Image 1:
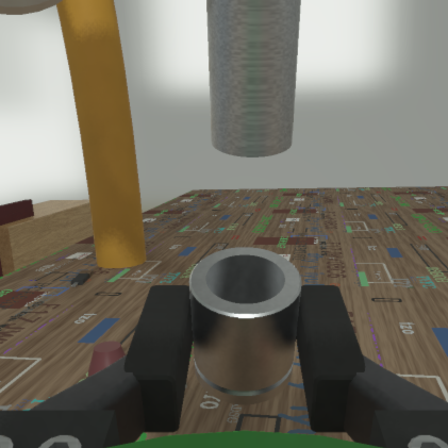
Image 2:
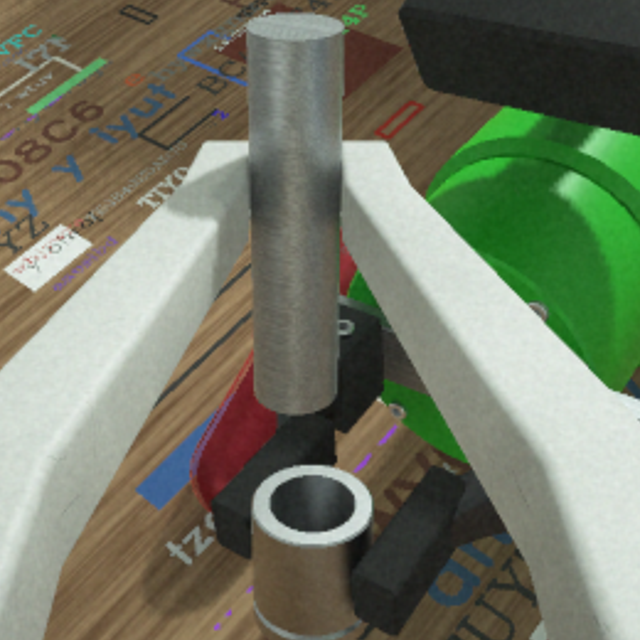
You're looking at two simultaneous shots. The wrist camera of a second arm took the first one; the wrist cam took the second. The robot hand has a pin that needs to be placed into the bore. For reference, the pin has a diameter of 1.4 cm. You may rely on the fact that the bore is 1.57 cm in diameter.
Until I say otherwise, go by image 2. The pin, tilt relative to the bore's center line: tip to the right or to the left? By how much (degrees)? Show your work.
Tip at (295, 389)
50 mm back along its center line: (295, 109)
If it were straight, that would be at (295, 106)
The difference has a component of 0.3 px to the left
At about 6.74 px/mm, that's 0.3 / 6.74 = 0.0 mm
Its back end leans asin(0.0 / 50) = 0° that way
=> 0°
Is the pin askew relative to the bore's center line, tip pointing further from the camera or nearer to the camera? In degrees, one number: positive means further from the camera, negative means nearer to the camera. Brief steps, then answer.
Tip at (295, 389)
50 mm back along its center line: (295, 109)
If it were straight, that would be at (295, 106)
The difference has a component of 2.1 px nearer to the camera
At about 2.23 px/mm, that's 2.1 / 2.23 = 0.9 mm
Its back end leans asin(0.9 / 50) = 1° that way, so its tip points further from the camera
=> 1
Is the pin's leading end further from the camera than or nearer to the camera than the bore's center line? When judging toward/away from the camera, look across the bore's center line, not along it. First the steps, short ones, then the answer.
Image 2: tip at (295, 389), bore at (312, 502)
Image 1: tip at (251, 141), bore at (245, 277)
Let g be the gap along the axis, d the offset away from image 2's camera, and s the offset to the right in image 2
s ≈ -3.0 mm
In image 2 it looks 18.2 mm out along the axis: 0.77 g + 0.64 d + 0.01 s = 18.2
In image 1 it looks 23.6 mm out along the axis: 0.79 g - 0.5 d - 0.36 s = 23.6
Solving: g = 26.4 mm, d = -3.3 mm
=> nearer
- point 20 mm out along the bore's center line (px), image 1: (247, 187)
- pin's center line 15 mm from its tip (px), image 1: (253, 49)
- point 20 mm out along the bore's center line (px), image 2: (313, 410)
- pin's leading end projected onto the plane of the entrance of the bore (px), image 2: (295, 514)
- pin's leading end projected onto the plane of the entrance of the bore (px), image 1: (248, 264)
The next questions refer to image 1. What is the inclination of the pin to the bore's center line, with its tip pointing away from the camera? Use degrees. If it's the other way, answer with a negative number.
-1
